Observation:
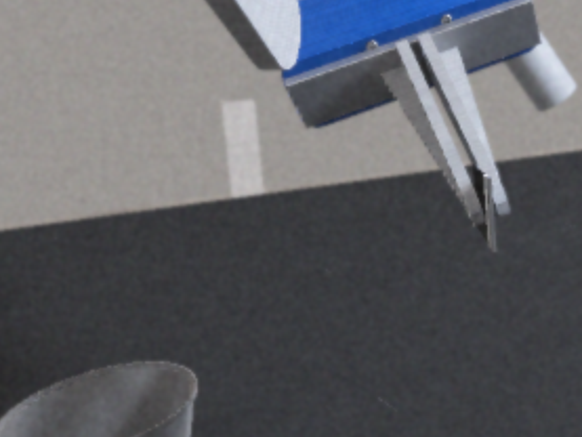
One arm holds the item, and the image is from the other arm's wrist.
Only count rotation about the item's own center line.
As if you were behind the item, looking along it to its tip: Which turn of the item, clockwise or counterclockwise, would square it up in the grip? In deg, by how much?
Clockwise, 16°
